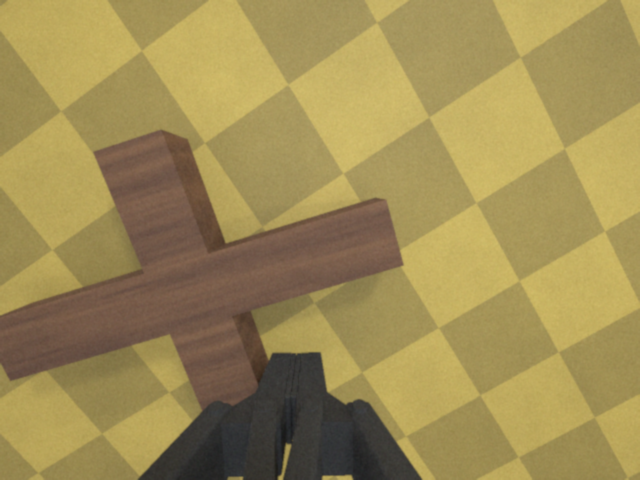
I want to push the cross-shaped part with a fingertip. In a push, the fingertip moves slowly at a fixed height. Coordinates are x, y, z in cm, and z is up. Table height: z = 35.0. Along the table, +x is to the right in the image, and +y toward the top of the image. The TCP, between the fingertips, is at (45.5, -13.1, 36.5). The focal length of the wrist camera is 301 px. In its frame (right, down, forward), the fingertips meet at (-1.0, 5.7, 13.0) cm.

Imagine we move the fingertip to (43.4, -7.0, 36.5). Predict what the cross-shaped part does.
It slides, and turns counterclockwise by about 25° (seen from above).

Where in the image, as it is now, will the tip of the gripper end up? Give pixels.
(241, 232)

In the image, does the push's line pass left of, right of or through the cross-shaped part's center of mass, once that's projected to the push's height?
Right of it
